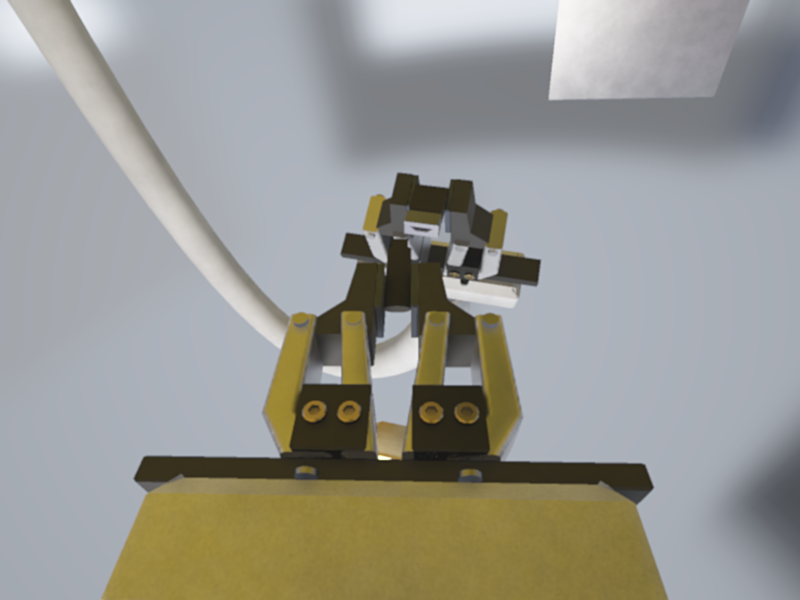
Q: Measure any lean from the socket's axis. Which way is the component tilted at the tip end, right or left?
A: Left
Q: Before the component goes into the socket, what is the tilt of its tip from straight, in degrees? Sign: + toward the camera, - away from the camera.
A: -11°
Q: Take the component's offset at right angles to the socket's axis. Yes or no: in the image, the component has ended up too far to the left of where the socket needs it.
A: Yes
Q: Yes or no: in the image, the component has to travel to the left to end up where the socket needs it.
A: No
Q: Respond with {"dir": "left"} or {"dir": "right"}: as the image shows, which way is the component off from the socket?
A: {"dir": "left"}
